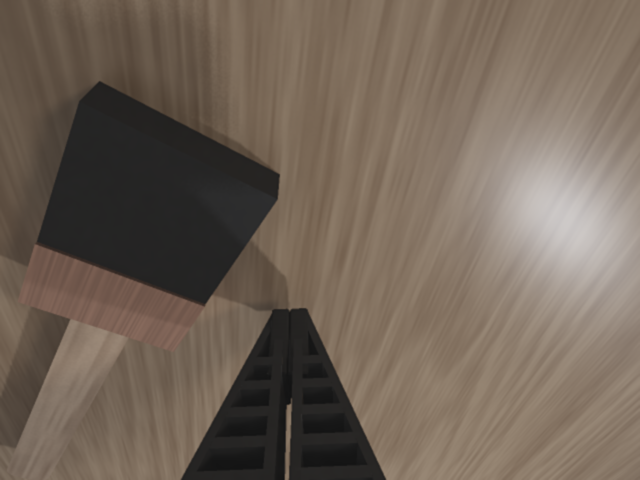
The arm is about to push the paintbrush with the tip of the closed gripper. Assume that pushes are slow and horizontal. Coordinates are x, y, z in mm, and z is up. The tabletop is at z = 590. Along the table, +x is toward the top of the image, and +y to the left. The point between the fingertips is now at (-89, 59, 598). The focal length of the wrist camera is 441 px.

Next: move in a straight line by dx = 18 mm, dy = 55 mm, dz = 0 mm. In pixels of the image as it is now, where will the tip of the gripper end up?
(108, 289)

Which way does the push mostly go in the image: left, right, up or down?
left

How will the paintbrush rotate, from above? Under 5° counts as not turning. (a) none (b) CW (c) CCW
c
